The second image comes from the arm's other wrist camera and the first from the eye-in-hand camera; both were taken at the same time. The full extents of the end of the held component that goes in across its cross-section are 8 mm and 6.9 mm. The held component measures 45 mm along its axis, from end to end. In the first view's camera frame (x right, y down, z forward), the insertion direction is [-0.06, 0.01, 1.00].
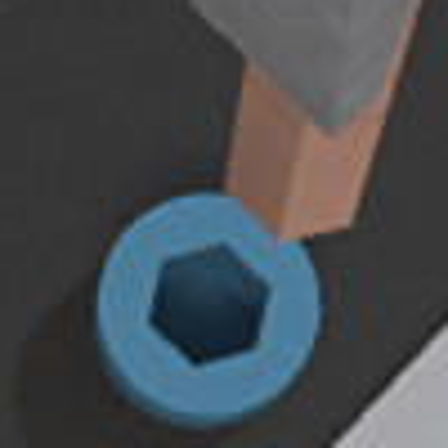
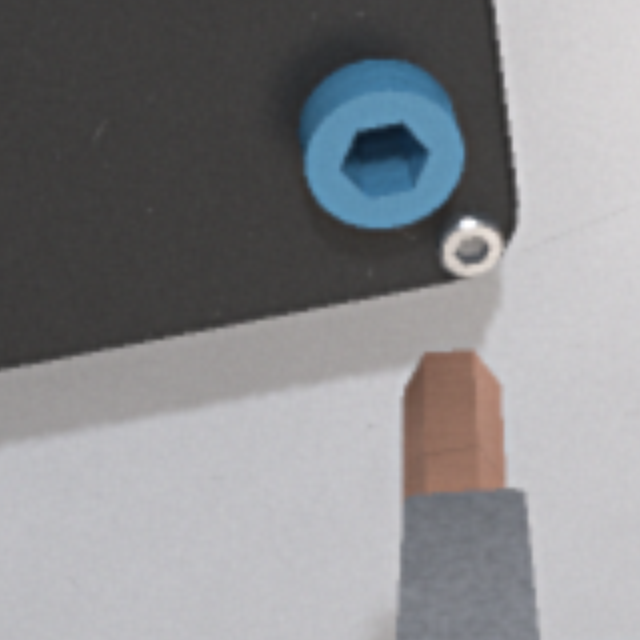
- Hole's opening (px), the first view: [209, 304]
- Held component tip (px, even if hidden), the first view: [296, 177]
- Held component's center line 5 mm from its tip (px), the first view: [305, 139]
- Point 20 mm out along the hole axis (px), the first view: [242, 244]
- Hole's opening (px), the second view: [385, 160]
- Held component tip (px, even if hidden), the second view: [452, 384]
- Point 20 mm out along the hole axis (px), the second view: [417, 283]
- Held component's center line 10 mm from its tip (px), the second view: [453, 453]
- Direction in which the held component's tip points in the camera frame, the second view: [-0.03, -0.60, 0.80]
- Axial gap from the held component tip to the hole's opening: 36.1 mm
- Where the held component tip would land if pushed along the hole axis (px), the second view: [389, 150]
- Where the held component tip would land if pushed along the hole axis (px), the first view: [225, 299]
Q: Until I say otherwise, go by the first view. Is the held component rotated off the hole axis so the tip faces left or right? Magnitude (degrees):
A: 2 deg right
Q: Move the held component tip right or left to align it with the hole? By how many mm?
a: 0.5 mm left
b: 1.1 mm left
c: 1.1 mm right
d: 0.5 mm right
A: b
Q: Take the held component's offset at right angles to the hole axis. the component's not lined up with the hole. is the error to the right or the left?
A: to the right
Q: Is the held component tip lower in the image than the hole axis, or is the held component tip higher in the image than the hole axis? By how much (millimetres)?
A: 0.4 mm higher
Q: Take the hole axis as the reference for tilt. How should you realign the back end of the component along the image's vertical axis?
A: Tilt it down
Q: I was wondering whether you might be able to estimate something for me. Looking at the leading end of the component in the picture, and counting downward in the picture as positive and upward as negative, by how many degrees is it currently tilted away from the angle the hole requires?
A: +9°
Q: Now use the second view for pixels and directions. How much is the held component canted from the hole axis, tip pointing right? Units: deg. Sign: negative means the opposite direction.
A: 7
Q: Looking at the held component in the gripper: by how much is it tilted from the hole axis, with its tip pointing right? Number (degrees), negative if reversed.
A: 7
